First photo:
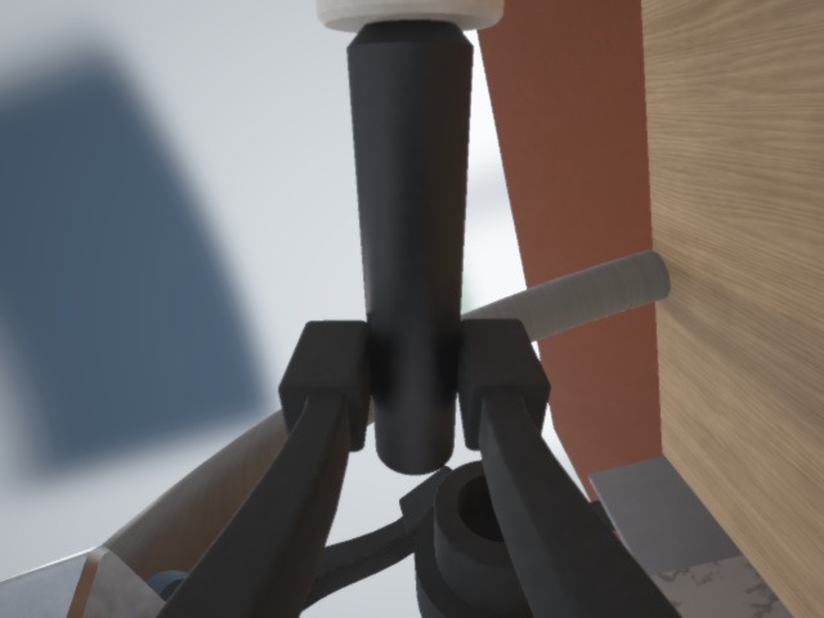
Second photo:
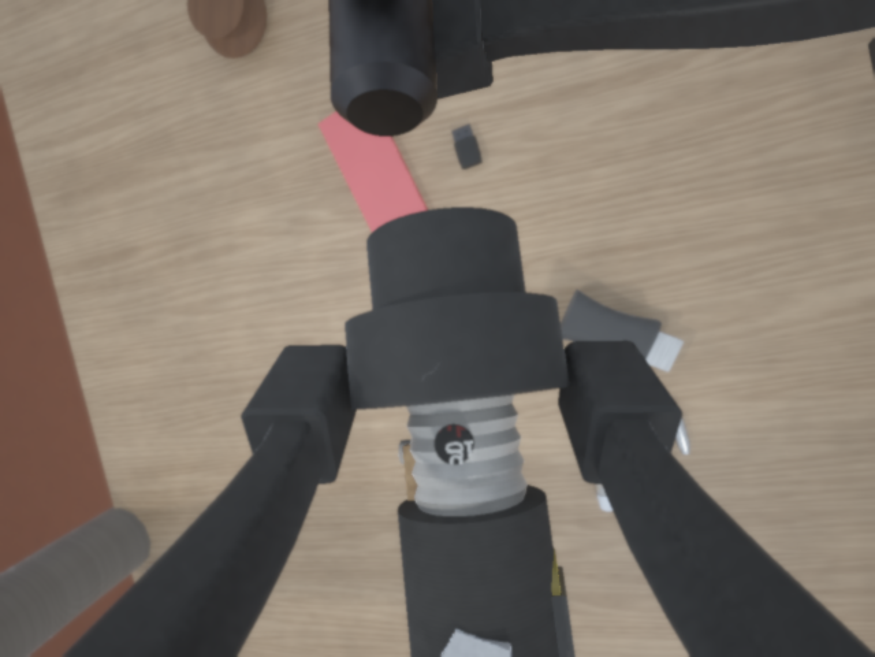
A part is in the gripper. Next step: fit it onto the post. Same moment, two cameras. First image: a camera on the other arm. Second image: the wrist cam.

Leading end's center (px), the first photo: (496, 505)
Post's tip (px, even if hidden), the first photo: (415, 451)
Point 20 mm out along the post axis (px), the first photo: (415, 526)
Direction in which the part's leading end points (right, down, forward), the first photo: [-0.04, -0.90, -0.43]
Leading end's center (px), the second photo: (441, 236)
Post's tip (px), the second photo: (385, 115)
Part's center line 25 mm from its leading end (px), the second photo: (460, 408)
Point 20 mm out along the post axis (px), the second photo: (391, 273)
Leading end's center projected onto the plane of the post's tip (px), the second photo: (437, 165)
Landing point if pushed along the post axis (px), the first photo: (501, 460)
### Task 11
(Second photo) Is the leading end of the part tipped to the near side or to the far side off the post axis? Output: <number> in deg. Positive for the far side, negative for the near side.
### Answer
-1
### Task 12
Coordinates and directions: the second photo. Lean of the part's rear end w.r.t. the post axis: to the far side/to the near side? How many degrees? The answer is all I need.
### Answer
Far side, 1 degree
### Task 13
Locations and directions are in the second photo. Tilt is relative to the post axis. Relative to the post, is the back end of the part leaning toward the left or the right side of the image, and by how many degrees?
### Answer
Toward the right side, 3 degrees
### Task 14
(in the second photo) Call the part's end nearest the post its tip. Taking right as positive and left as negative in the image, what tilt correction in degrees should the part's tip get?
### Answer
3°
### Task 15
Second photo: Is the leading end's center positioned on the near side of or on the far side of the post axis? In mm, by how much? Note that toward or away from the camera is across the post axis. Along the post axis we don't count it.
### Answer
Far side, 13 mm
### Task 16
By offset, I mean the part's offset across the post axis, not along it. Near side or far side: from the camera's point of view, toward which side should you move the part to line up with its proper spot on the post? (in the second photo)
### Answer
Near side
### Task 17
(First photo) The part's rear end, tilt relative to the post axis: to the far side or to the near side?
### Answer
Near side
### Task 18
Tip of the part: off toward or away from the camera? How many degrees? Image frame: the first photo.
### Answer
Away, 2°
